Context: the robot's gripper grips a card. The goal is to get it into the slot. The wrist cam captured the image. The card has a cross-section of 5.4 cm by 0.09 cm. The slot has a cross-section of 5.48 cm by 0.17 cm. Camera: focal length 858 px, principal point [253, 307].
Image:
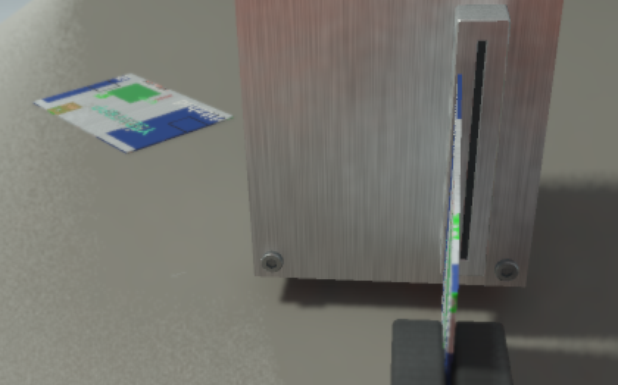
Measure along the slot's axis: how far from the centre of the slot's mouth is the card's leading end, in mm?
4.1 mm
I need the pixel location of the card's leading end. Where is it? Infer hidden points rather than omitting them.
[451, 186]
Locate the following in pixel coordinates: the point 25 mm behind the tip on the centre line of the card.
[449, 240]
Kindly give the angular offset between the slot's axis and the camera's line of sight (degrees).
23.9
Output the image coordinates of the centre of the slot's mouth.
[472, 159]
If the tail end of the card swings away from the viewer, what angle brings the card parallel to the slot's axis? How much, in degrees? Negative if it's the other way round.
-1.0
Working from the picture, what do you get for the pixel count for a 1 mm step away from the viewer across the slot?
3.9
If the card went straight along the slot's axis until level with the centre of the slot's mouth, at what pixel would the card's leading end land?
[451, 179]
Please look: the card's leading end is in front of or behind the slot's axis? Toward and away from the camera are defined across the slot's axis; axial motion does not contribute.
behind
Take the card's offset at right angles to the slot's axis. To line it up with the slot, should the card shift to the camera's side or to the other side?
the camera's side
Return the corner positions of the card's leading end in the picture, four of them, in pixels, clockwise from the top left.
[457, 80], [461, 80], [447, 278], [443, 278]
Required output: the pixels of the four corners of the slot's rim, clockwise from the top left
[477, 44], [486, 44], [467, 258], [460, 258]
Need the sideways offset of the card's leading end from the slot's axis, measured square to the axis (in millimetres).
6.8
